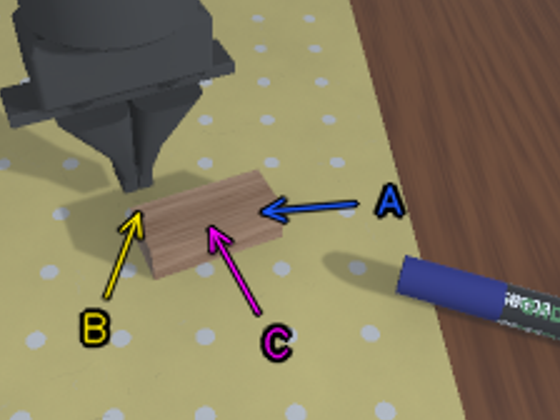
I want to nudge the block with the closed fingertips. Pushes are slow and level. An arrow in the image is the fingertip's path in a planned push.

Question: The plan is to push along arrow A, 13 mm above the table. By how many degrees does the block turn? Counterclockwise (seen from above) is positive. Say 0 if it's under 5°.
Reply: 0
